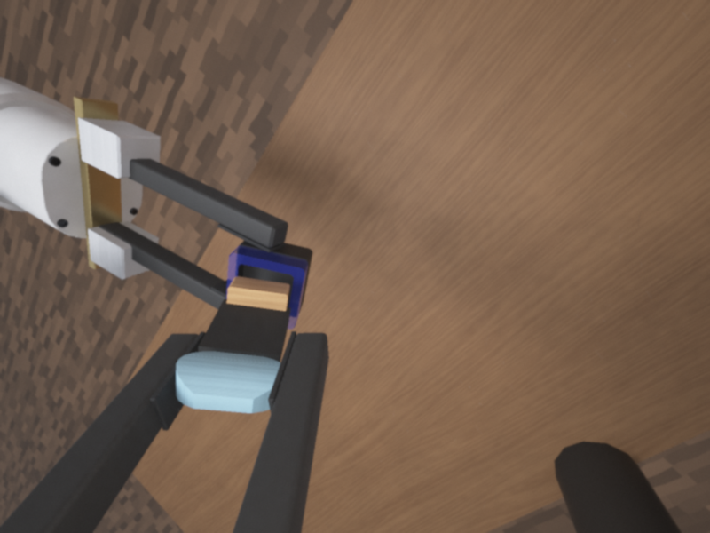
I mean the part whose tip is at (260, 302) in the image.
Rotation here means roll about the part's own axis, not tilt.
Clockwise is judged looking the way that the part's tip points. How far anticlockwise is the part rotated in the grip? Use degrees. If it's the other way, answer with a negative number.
-13.5
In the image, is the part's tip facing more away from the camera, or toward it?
Away
